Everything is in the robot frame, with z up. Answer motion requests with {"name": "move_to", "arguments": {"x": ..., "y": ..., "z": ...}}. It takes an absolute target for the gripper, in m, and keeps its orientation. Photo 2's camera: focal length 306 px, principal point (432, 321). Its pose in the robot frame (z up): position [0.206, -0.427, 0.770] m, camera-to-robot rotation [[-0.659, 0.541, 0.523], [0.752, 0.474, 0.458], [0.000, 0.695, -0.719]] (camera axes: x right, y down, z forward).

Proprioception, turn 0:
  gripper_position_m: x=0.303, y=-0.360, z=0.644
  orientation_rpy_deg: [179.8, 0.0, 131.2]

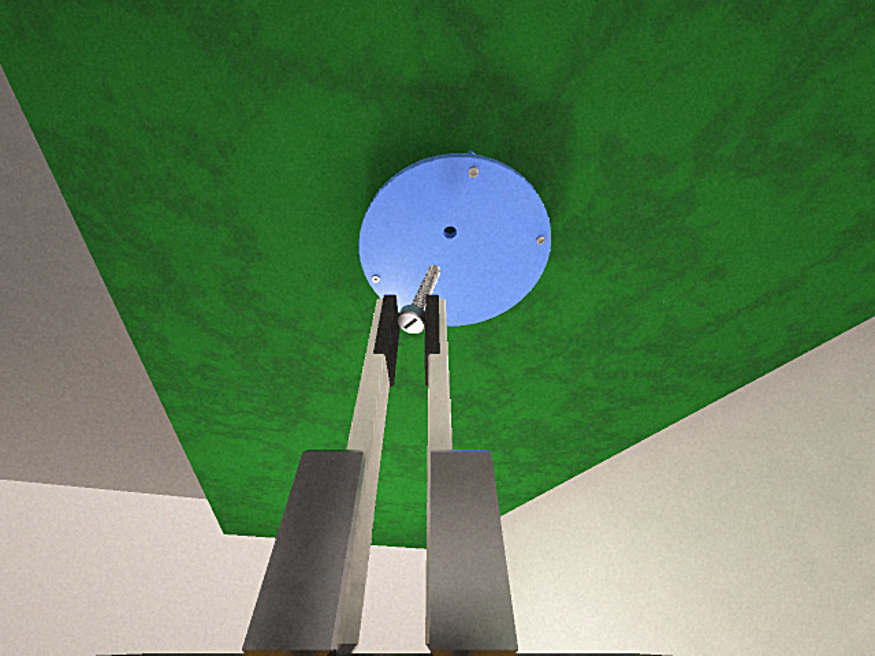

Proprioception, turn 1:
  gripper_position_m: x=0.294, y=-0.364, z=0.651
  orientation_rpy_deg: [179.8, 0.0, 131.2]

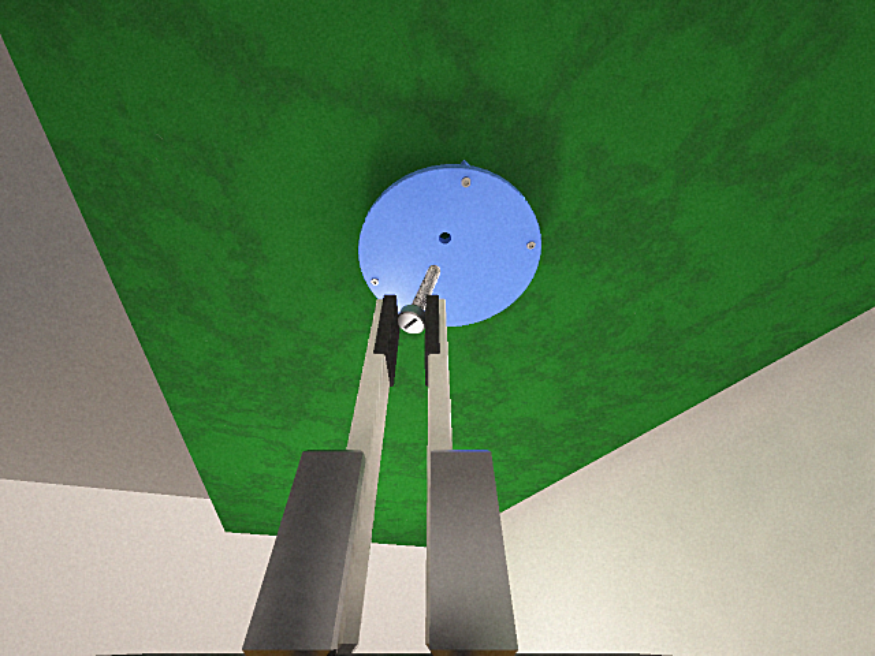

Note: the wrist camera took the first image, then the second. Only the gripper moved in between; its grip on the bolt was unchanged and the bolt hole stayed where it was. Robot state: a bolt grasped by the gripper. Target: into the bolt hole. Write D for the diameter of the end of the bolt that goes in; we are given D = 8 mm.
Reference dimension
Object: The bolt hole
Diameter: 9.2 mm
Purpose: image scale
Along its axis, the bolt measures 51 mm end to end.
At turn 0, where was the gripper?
x=0.303, y=-0.360, z=0.644
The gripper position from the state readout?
x=0.294, y=-0.364, z=0.651
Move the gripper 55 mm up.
{"name": "move_to", "arguments": {"x": 0.294, "y": -0.364, "z": 0.706}}
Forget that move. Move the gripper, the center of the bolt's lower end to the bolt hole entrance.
{"name": "move_to", "arguments": {"x": 0.289, "y": -0.358, "z": 0.611}}
